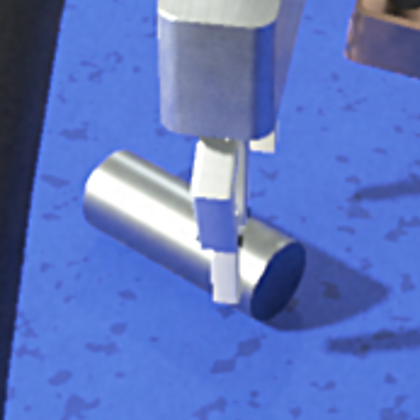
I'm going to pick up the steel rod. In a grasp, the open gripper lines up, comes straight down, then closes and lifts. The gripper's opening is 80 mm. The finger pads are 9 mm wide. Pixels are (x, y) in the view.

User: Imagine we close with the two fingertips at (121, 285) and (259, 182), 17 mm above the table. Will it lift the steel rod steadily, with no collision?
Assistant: Yes
